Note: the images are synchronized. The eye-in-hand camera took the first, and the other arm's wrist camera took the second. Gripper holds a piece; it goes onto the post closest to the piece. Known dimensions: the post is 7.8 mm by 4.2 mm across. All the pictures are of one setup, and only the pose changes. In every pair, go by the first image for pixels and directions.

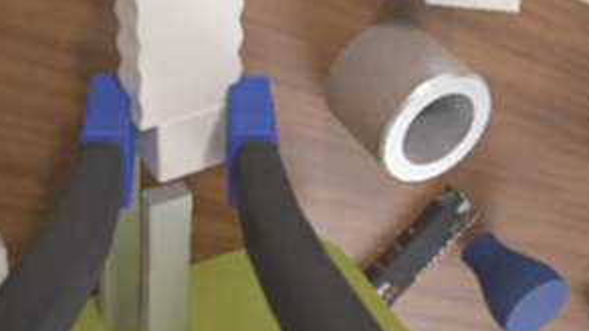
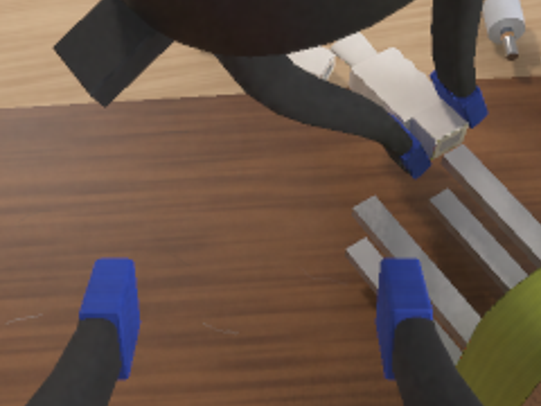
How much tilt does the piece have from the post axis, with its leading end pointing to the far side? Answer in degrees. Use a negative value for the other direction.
-2
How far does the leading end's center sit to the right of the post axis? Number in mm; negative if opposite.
2.5
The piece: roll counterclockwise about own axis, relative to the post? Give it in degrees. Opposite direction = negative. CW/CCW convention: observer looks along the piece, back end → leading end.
4
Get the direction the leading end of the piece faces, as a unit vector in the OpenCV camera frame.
[0.01, 0.84, 0.54]

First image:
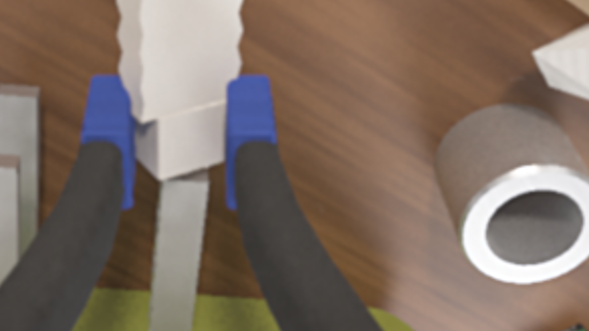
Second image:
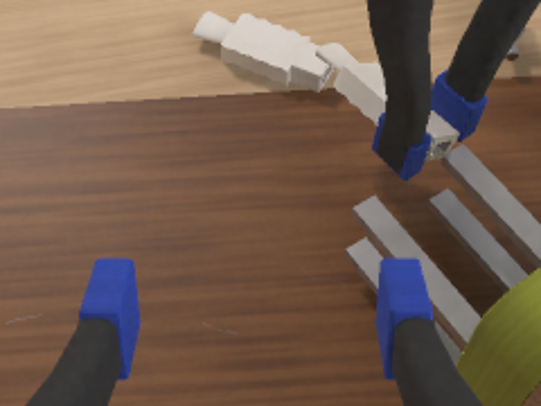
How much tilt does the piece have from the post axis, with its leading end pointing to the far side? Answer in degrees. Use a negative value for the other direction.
-3
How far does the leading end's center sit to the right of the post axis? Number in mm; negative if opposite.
-1.4
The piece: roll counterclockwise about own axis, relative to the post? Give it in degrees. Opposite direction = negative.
30
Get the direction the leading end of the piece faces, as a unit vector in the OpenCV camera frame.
[-0.01, 0.89, 0.45]

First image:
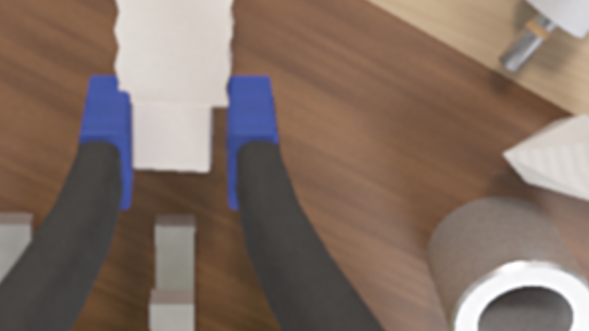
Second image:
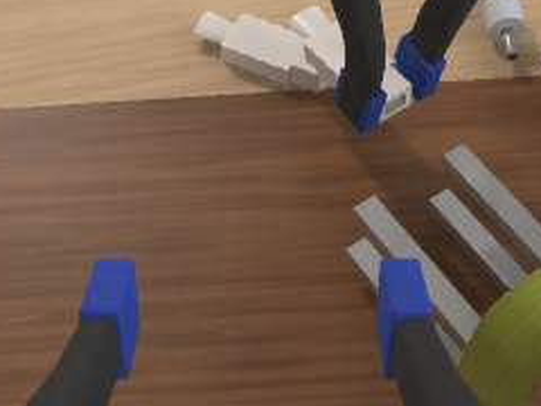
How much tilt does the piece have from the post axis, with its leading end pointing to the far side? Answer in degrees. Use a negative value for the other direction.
-7
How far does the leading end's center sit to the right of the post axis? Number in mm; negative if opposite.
0.1
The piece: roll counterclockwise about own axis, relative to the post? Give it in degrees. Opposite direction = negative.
-4
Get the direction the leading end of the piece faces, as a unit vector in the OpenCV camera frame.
[-0.02, 0.94, 0.33]
